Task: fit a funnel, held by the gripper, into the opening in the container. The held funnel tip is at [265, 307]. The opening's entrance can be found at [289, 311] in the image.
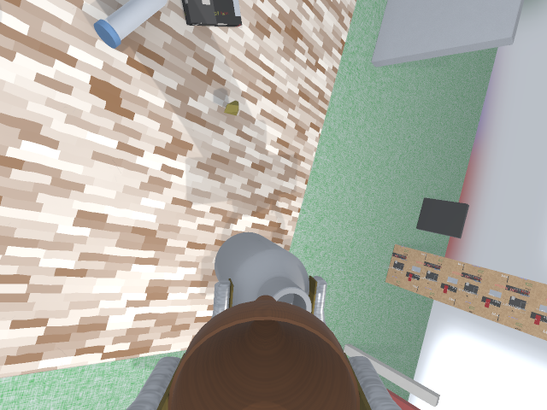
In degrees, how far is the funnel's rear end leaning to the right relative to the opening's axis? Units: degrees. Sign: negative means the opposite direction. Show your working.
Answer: Tip at [265, 307]
50 mm back along its center line: [264, 381]
If it were straight, that would be at [316, 376]
The difference has a component of 50.2 px to the left
At about 3.45 px/mm, that's 50.2 / 3.45 = 14.6 mm
Its rear end leans asin(14.6 / 50) = 17° that way, so its tip points to the right
So: -17
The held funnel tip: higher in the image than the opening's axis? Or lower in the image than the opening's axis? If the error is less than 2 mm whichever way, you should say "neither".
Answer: higher
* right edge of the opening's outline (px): [306, 308]
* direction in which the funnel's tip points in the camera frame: [-0.02, -0.07, 1.00]
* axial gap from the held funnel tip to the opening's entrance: 3.6 mm
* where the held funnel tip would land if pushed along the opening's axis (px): [263, 303]
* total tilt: 17 degrees
